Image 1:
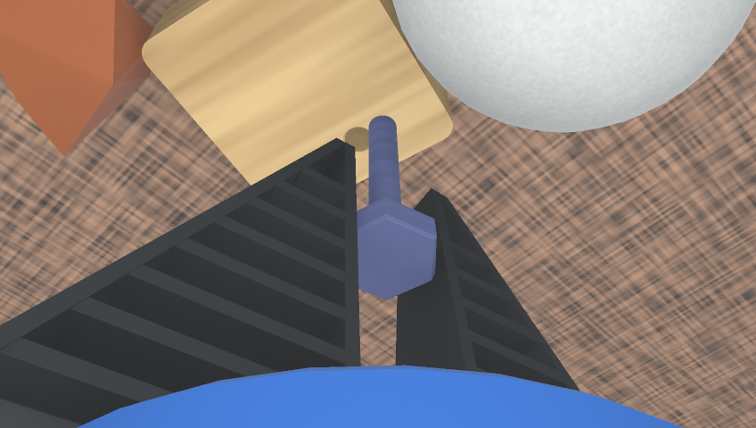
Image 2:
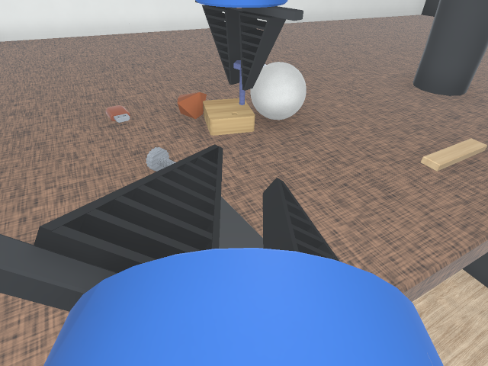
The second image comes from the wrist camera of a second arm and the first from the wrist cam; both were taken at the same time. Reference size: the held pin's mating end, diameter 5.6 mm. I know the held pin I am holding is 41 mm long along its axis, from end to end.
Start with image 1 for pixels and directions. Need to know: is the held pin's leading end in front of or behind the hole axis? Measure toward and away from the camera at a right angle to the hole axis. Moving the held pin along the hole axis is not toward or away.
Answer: in front
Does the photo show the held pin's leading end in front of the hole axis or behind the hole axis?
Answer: in front
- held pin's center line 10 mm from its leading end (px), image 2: (242, 94)
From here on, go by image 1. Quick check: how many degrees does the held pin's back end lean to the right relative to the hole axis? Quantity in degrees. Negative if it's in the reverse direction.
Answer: 0
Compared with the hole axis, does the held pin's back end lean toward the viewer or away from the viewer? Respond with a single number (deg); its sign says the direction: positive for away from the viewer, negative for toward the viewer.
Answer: 0
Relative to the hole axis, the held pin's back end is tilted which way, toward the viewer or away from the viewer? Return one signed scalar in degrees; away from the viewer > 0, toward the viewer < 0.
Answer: 0
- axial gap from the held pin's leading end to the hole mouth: 8.0 mm
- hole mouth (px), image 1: (358, 140)
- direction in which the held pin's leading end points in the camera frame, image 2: [-0.03, 0.80, 0.60]
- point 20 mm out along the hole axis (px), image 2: (235, 94)
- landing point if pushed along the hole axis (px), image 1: (381, 108)
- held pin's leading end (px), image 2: (241, 104)
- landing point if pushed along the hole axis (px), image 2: (241, 111)
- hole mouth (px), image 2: (234, 113)
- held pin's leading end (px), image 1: (382, 127)
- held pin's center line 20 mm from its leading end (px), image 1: (384, 184)
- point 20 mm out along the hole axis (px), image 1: (357, 194)
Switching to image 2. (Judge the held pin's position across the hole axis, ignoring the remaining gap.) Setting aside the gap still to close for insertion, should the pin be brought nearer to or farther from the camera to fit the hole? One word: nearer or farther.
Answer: nearer
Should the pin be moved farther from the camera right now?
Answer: No
